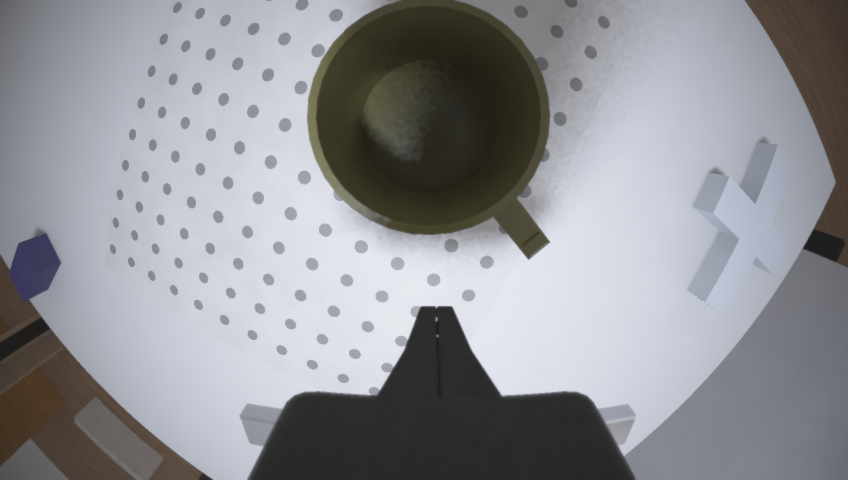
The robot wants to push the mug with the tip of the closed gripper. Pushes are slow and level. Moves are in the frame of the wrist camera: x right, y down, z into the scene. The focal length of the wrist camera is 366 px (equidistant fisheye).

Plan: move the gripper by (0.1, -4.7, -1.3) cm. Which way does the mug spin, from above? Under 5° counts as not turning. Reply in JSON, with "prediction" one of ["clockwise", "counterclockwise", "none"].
{"prediction": "none"}
